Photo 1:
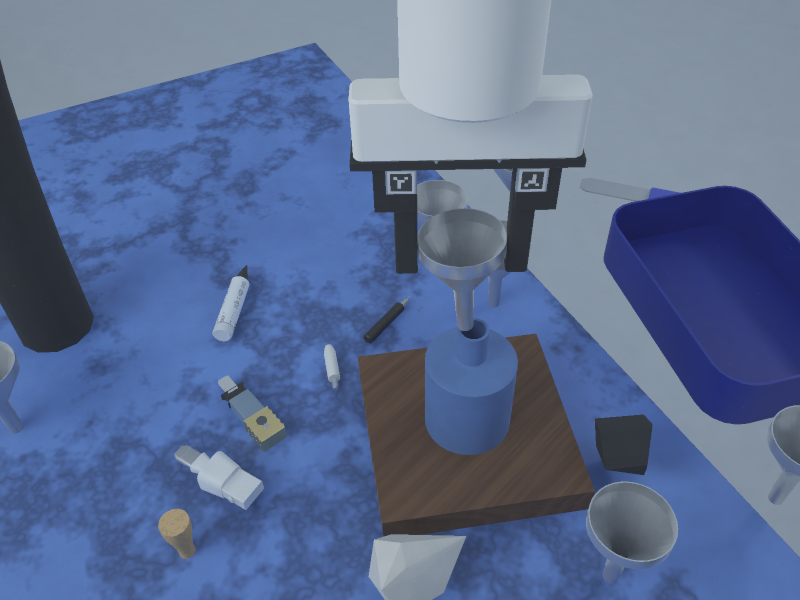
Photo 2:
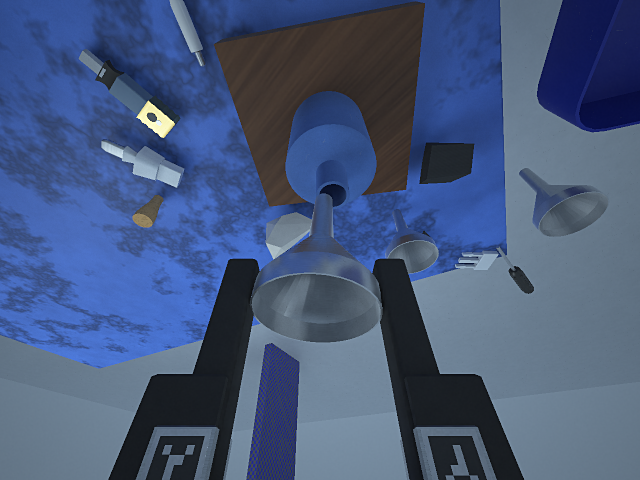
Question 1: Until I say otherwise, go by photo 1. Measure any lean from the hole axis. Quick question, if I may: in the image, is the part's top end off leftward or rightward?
It is off 4° leftward.
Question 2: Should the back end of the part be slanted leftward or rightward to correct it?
It should be slanted rightward.
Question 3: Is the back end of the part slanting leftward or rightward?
It slants leftward.
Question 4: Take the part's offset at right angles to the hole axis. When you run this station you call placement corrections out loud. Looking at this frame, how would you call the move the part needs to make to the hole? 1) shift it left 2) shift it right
2
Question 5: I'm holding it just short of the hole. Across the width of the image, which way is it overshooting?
To the left.
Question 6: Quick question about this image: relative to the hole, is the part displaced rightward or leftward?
It's displaced leftward.
